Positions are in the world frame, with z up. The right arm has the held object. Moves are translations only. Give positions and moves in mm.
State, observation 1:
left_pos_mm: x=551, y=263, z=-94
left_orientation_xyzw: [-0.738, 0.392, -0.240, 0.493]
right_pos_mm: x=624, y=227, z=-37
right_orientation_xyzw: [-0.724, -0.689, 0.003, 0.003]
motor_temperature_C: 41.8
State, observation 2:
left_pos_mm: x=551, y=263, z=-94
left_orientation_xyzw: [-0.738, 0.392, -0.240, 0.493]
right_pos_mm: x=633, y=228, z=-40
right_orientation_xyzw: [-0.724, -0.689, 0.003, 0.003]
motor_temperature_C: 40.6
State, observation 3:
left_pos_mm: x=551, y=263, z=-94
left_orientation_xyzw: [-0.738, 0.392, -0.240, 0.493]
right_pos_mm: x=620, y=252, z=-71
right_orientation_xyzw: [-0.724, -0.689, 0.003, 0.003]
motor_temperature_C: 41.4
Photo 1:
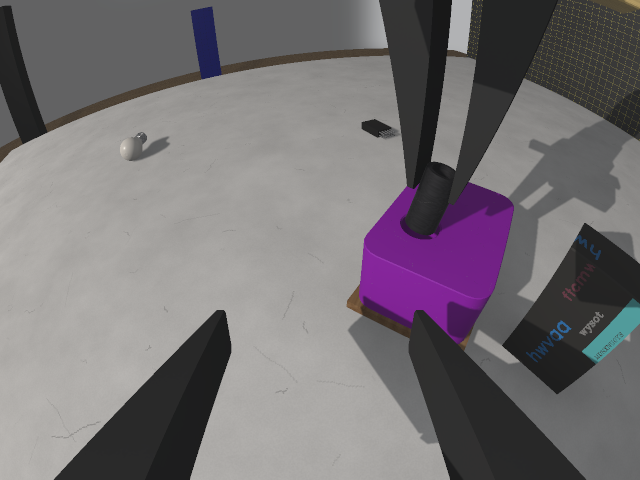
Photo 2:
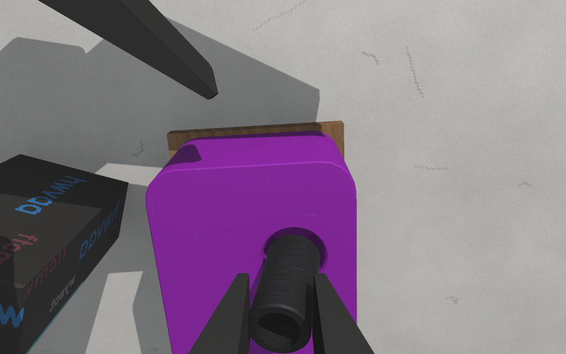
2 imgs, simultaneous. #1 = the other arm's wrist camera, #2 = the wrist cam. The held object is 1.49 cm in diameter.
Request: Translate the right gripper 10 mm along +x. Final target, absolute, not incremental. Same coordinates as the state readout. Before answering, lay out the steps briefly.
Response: Now at x=620, y=252, z=-71
Move by x=10, y=0, z=0
x: 620 + 10 = 630
y: 252 + 0 = 252
z: -71 + 0 = -71
So: x=630, y=252, z=-71
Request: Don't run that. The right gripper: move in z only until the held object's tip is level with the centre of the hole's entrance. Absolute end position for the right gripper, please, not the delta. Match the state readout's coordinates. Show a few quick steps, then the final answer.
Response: Now at x=620, y=252, z=-71
Move by x=0, y=0, z=-2
x: 620 + 0 = 620
y: 252 + 0 = 252
z: -71 - 2 = -73
So: x=620, y=252, z=-73
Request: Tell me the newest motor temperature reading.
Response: 41.4 C
